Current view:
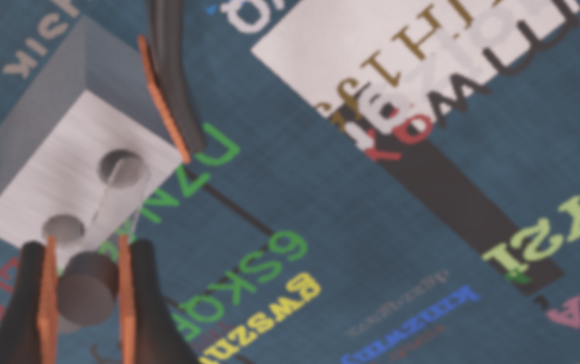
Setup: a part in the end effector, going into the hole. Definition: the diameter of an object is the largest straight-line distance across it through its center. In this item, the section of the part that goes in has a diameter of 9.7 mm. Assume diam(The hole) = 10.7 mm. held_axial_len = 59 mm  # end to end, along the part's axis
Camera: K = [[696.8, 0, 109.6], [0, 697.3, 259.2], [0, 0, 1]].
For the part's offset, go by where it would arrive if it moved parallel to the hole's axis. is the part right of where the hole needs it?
yes

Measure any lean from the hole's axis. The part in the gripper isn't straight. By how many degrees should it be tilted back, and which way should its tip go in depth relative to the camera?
12°, tip toward the camera

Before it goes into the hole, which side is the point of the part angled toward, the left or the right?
It's angled toward the right.

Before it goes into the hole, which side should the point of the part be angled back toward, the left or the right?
It should be angled back toward the left.

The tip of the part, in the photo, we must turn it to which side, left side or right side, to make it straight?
left
